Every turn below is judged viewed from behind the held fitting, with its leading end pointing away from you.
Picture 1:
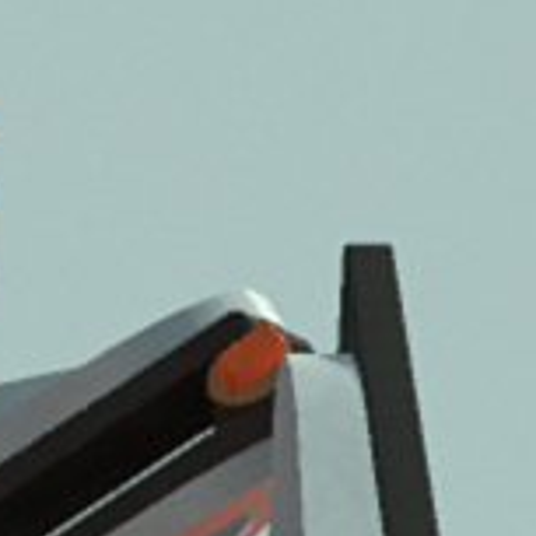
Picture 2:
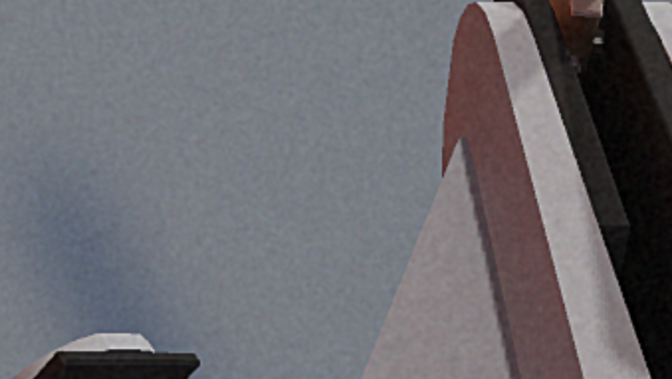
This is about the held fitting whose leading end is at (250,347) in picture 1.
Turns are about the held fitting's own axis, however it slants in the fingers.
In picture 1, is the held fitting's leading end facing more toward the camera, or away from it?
Toward
